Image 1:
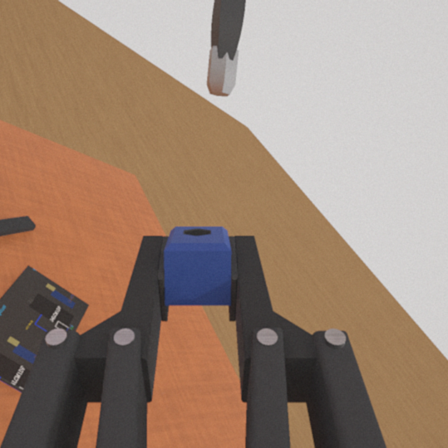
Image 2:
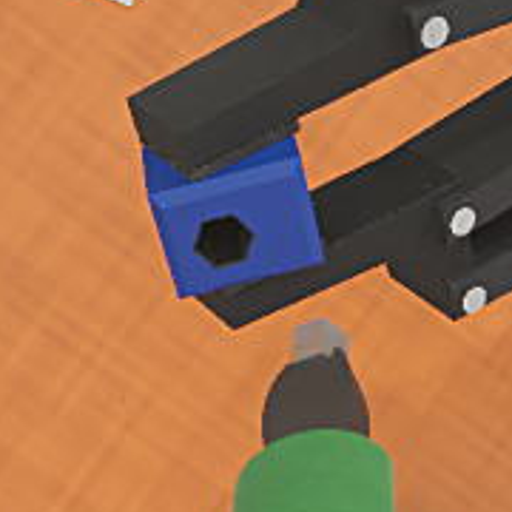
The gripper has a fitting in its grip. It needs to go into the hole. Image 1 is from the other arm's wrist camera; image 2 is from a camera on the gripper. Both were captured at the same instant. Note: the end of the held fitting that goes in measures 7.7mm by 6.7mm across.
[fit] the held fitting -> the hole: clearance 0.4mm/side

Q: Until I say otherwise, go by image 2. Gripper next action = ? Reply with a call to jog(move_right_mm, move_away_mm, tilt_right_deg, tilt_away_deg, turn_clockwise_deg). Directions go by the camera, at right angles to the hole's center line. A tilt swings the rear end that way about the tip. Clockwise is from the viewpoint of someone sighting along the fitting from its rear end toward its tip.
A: jog(-9.9, 6.4, 9, 5, 11)
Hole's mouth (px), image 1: (197,232)
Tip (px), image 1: (219,94)
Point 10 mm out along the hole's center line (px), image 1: (197,198)
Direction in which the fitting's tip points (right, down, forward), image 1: [-0.10, 0.99, 0.08]
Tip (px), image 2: (320,335)
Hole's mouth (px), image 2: (223,242)
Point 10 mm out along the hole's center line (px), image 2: (230,277)
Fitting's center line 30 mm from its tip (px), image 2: (313,472)
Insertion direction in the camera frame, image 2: [-0.13, -0.66, 0.74]
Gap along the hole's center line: 38.6 mm
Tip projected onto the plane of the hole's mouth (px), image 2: (281,188)
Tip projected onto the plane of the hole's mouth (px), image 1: (218,241)
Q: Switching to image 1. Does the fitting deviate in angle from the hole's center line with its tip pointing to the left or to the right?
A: Left
